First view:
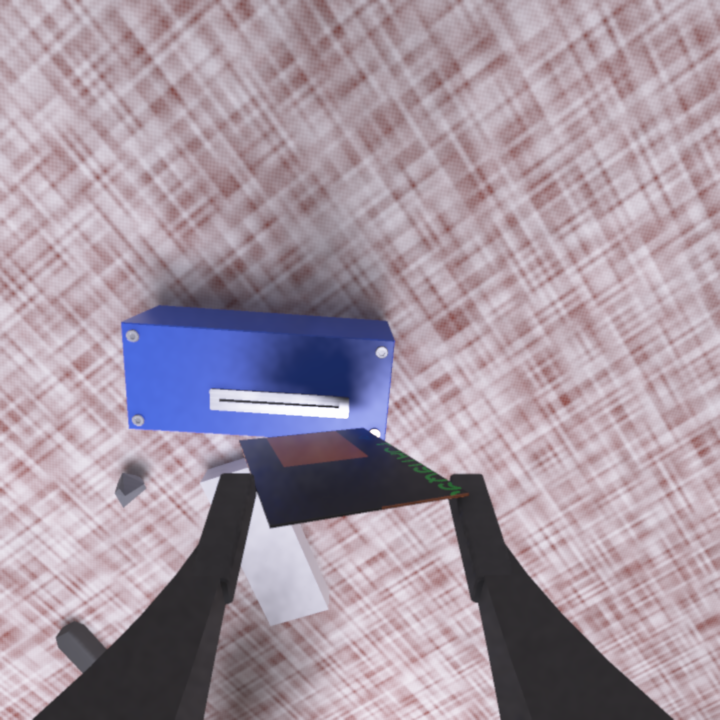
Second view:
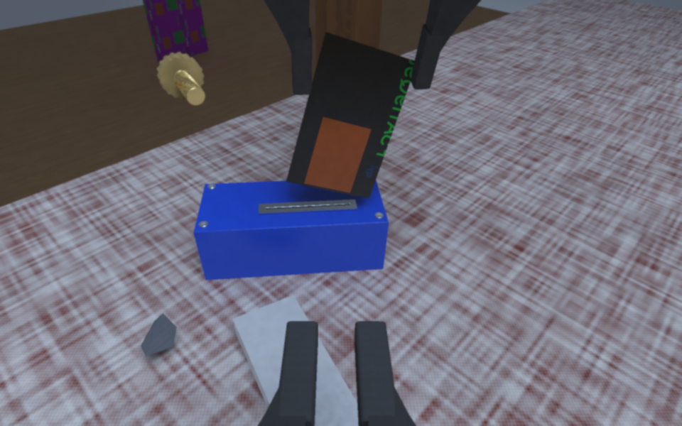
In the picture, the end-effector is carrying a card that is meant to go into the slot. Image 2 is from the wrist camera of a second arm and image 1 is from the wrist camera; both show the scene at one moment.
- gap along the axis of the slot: 16.8 mm
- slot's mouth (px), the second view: (308, 206)
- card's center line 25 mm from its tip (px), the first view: (318, 449)
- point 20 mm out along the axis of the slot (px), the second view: (307, 180)
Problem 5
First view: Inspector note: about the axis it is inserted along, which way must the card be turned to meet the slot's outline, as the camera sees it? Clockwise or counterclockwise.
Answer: clockwise
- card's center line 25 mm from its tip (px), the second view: (340, 152)
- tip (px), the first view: (303, 434)
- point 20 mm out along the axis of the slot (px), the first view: (272, 421)
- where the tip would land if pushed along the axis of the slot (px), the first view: (307, 418)
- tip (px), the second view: (328, 190)
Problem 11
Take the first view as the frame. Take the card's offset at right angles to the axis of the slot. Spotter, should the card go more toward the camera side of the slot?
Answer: Yes
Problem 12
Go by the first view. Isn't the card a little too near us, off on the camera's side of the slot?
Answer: No
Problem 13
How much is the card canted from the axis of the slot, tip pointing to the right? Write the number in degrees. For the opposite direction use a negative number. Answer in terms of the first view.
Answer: -13.6
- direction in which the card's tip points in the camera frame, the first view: [-0.33, -0.07, 0.94]
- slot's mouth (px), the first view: (279, 403)
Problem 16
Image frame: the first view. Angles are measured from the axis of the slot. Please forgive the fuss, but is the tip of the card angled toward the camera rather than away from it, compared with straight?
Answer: No
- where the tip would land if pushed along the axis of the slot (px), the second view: (328, 211)
